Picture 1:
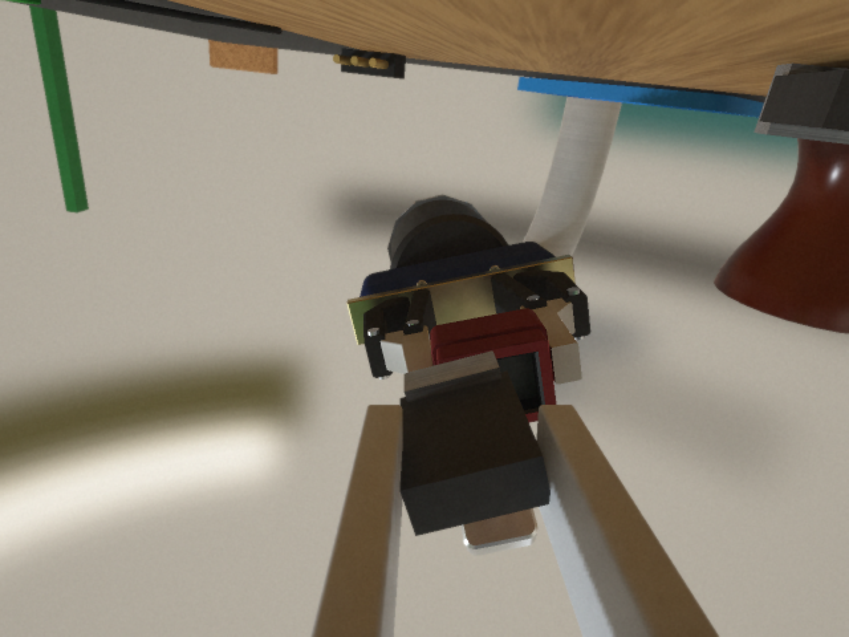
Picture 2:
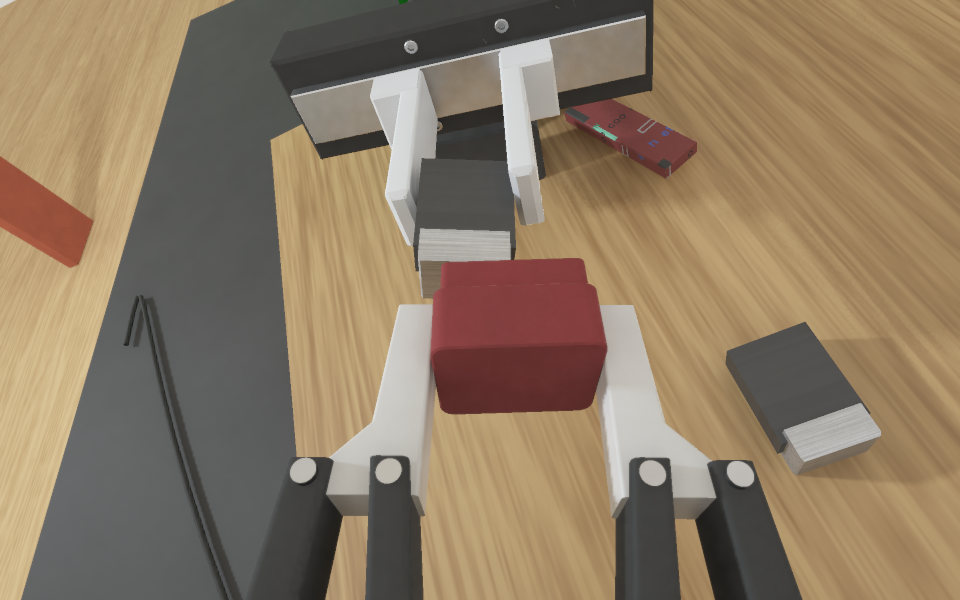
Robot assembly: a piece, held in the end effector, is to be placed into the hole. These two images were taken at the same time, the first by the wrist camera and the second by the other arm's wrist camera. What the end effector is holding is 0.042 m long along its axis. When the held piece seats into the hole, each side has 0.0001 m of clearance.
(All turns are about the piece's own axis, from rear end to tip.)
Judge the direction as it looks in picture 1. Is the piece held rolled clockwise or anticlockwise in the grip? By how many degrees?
anticlockwise, 15°
